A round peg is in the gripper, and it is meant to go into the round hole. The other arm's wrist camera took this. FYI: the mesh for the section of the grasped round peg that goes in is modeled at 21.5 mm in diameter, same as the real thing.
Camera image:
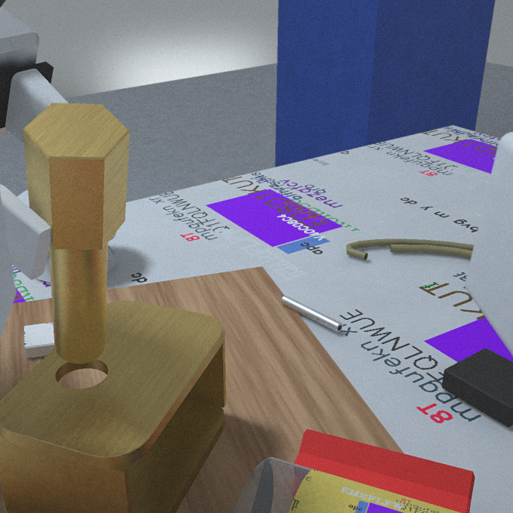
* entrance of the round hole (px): [81, 373]
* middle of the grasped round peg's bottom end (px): [79, 343]
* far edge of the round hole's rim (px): [79, 358]
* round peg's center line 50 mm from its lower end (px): [78, 262]
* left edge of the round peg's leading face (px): [54, 345]
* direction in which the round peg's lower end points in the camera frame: [-0.09, 0.67, 0.74]
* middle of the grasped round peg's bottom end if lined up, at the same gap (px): [77, 341]
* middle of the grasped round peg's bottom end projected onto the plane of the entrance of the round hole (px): [84, 374]
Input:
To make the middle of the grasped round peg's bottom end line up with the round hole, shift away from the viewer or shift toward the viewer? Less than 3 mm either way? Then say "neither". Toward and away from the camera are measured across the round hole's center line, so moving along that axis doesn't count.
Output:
neither
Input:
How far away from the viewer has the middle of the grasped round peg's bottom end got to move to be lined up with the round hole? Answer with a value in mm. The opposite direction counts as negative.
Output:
1.5
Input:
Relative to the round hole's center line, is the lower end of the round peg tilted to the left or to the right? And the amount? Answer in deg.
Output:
left, 4°
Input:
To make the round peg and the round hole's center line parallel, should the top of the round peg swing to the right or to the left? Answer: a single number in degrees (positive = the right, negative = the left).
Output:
-4
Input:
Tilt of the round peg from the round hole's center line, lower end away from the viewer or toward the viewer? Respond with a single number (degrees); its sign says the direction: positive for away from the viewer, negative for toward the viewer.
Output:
21
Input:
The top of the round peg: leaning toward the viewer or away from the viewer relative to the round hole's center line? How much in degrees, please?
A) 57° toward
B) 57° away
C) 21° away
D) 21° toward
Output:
D
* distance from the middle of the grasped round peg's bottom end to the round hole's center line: 1.7 mm
